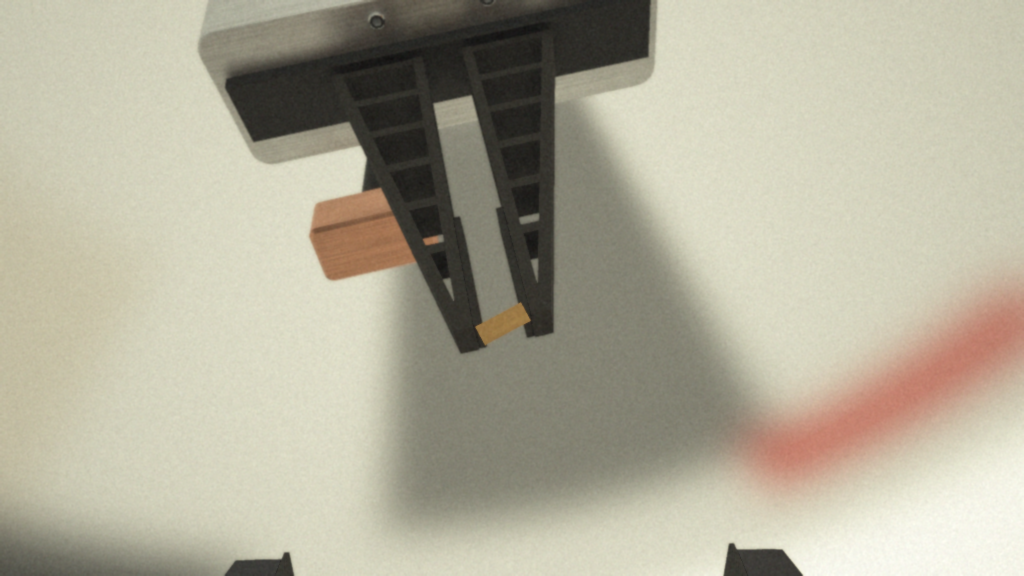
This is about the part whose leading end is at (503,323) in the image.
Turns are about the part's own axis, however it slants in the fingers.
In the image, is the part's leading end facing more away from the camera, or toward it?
toward

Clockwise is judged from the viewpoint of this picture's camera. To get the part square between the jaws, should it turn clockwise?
yes
